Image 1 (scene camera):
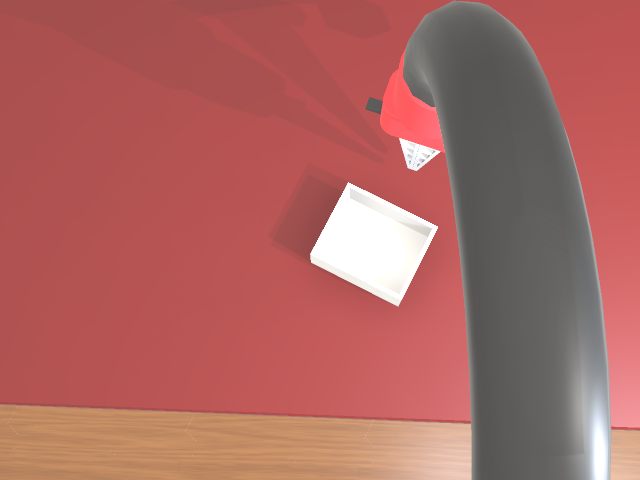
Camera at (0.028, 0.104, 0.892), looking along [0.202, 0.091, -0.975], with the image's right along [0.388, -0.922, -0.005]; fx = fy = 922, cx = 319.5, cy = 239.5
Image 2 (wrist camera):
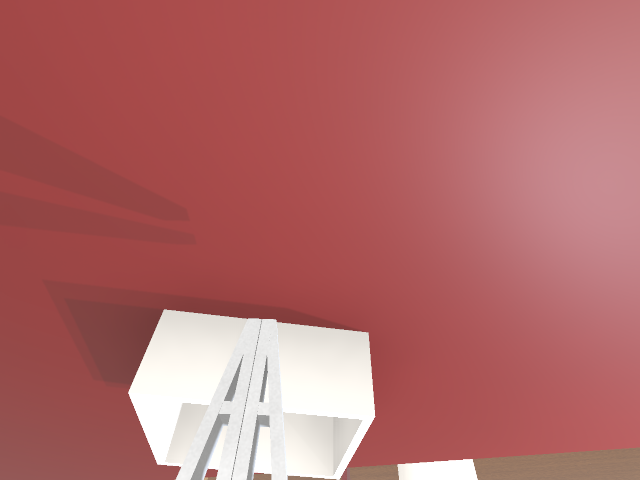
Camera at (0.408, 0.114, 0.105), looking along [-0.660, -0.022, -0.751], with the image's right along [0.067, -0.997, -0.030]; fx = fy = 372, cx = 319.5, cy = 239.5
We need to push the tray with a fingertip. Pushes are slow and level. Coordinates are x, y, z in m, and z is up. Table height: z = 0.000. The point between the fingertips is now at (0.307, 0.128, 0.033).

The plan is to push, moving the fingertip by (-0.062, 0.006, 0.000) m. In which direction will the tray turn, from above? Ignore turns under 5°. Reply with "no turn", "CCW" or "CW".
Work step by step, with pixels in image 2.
The push goes from (262, 323) to (253, 408).
In image 2, it goes mostly down.
The center of mass is at (260, 391). Projected to the push's height, it's at (254, 428).
The push's line passes through the center of mass.
Pushing down, through the center of mass, slides it with almost no turn.
Answer: no turn
